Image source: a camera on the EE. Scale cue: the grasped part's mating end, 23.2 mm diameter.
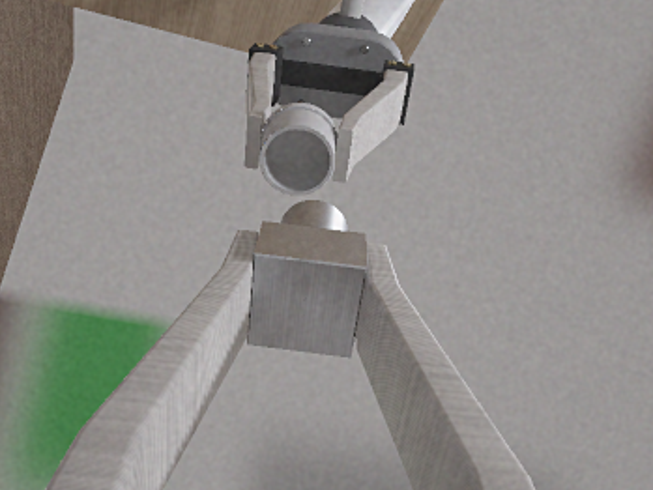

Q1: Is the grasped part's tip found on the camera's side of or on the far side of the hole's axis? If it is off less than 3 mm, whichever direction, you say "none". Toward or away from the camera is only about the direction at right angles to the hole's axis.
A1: Far side

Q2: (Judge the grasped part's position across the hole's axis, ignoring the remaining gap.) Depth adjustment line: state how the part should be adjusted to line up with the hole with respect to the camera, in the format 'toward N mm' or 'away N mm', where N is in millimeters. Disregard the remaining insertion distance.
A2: toward 3.8 mm

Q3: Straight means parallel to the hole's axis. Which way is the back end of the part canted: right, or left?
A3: It's canted left.

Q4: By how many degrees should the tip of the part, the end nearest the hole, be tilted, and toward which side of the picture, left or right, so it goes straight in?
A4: 2° to the left

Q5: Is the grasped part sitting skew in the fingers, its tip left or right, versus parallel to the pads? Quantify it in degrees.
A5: Right, 2°

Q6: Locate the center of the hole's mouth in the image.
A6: [297, 161]

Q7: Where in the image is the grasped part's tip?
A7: [313, 229]

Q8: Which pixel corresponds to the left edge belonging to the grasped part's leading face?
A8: [283, 226]

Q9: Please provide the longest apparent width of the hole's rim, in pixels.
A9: 66 px

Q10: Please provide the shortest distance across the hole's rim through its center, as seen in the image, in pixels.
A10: 62 px

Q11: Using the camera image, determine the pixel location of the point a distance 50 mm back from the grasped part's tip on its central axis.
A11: [304, 308]

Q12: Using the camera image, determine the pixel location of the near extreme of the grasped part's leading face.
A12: [315, 202]

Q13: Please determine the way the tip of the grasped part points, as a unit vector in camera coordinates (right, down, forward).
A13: [0.09, -0.48, 0.87]

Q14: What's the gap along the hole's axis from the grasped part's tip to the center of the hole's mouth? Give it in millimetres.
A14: 51.7 mm

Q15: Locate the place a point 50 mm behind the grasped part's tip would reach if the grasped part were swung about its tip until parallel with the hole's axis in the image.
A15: [310, 312]

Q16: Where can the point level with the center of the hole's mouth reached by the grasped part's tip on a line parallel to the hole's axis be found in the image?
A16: [315, 171]

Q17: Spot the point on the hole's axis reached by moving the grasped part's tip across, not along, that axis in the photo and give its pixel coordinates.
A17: [291, 217]
